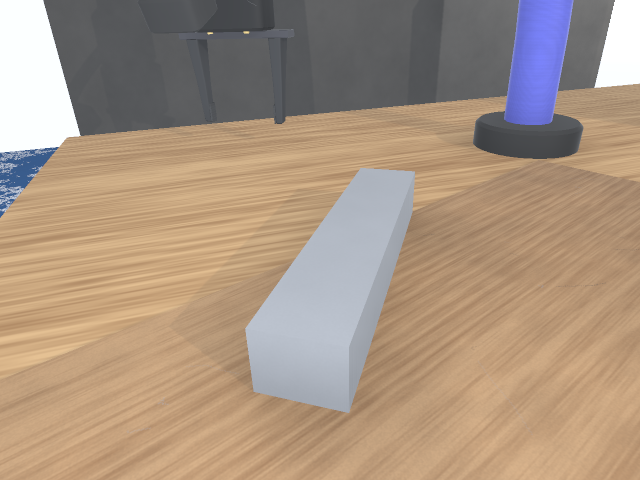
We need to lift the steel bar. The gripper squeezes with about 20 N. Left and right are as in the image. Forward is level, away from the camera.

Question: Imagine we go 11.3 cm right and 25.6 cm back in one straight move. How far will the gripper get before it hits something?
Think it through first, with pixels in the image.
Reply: Path of the gripper's tip: [245, 121] to [408, 238]
Height above the table: 2.1 cm to 2.1 cm
After 17.4 cm, a finger hits the steel bar at [365, 168].
Answer: About 17.4 cm
